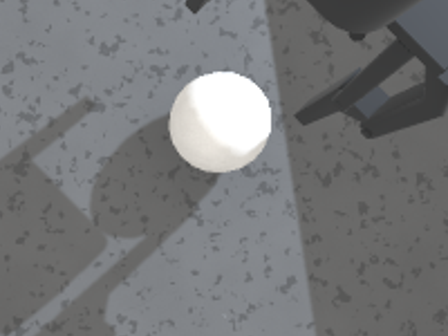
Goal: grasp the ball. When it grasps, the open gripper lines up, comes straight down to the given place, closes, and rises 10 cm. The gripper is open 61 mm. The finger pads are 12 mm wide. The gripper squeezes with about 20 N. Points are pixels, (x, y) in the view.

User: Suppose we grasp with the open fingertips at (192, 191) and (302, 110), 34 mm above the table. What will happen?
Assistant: It slips out of the fingers as they lift.
